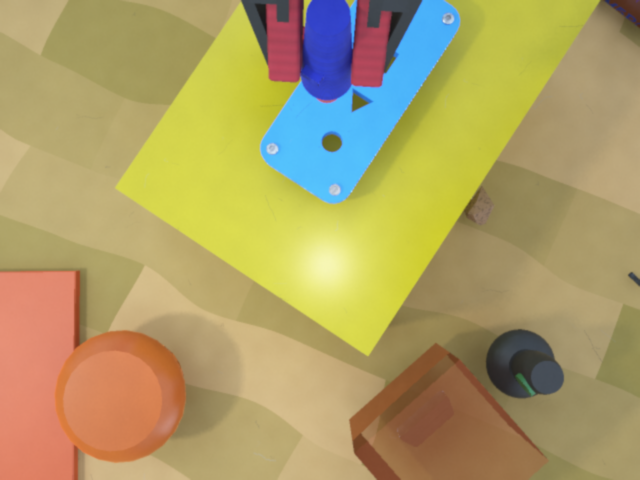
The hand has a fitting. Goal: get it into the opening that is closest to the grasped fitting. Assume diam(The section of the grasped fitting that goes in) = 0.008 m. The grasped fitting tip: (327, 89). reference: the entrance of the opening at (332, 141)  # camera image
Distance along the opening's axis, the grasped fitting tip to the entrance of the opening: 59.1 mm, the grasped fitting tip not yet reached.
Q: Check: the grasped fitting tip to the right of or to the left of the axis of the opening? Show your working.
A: Lower end at (327, 89), opening at (332, 141)
Gap along the axis ≈ 59.1 mm
Pushed straight in, it lands at (326, 137)
Its miss has a component of 5.2 px to the left
Scale that way ≈ 2.59 px/mm
Offset = 5.2 / 2.59 = 2.0 mm
Answer: left
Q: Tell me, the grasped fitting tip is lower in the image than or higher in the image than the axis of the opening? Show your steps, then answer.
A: Lower end at (327, 89), opening at (332, 141)
Gap along the axis ≈ 59.1 mm
Pushed straight in, it lands at (326, 137)
Its miss has a component of 4.0 px toward the top of the picture
Scale that way ≈ 2.57 px/mm
Offset = 4.0 / 2.57 = 1.6 mm
Answer: higher
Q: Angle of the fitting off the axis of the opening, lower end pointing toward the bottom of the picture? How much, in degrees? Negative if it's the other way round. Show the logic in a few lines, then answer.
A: Lower end at (327, 89)
30 mm back along its center line: (327, 42)
If it were straight, that would be at (327, 48)
The difference has a component of 6.4 px toward the top of the picture
At about 4.33 px/mm, that's 6.4 / 4.33 = 1.5 mm
Its tail end leans asin(1.5 / 30) = 3° that way, so its lower end points toward the bottom of the picture
Answer: 3
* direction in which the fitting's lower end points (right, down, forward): [0.01, 0.09, 1.00]
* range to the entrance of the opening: 22.0 cm
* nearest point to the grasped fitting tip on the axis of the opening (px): (334, 95)
